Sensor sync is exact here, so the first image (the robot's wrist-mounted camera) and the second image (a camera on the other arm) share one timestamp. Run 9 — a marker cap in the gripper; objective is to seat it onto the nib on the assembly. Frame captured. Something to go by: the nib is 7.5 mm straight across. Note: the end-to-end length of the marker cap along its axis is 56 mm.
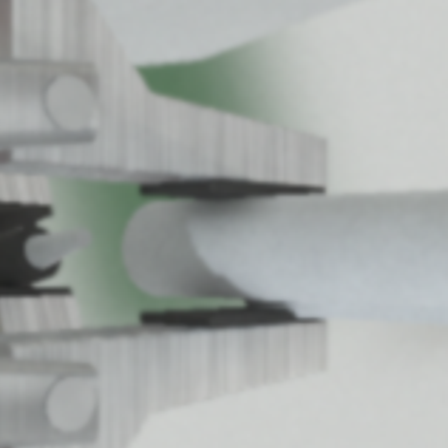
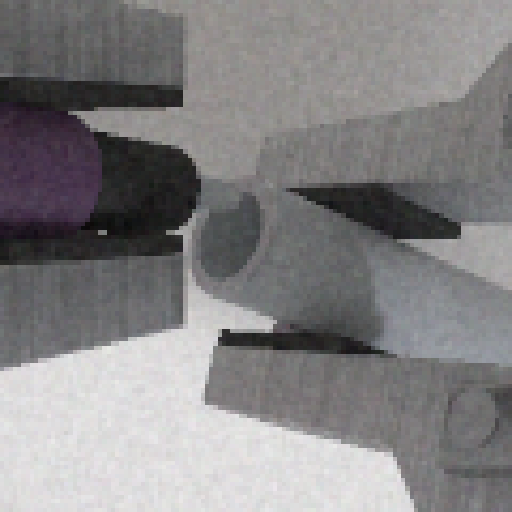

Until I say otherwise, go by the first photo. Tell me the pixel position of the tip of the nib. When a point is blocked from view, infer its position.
(84, 236)
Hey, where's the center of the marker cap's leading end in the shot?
(160, 248)
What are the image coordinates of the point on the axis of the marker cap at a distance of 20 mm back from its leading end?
(285, 248)
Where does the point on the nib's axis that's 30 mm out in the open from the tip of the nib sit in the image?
(295, 164)
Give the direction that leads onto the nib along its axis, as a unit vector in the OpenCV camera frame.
[-0.87, 0.23, 0.43]
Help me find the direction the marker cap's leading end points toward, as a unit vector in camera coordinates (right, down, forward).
[-0.82, 0.00, 0.58]
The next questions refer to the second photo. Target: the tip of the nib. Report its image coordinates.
(229, 197)
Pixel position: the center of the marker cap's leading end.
(230, 234)
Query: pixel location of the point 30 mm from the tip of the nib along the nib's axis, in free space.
(435, 221)
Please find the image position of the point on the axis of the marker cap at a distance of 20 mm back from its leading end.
(385, 298)
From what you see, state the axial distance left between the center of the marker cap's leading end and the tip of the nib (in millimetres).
6.2 mm
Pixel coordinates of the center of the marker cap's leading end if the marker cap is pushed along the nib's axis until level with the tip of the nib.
(180, 230)
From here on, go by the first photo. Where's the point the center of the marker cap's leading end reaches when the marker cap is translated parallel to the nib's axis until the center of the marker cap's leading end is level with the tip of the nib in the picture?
(121, 261)
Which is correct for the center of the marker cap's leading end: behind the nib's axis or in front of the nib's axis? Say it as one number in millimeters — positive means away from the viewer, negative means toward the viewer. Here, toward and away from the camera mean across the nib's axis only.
+4.2
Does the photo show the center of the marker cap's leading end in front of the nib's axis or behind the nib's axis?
Behind
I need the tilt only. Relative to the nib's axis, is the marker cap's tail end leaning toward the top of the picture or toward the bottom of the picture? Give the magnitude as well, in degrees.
Down, 11°
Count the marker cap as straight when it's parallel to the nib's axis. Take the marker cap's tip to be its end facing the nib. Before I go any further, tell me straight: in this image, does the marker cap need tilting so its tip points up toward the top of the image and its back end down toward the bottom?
No
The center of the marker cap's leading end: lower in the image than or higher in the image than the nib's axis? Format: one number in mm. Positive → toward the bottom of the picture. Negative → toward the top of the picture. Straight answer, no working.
+4.0
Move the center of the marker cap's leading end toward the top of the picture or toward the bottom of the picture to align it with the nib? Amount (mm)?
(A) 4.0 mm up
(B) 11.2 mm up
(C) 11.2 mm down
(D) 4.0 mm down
A
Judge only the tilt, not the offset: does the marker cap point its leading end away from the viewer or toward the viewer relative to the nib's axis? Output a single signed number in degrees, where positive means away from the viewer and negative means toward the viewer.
+12
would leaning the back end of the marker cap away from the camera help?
yes
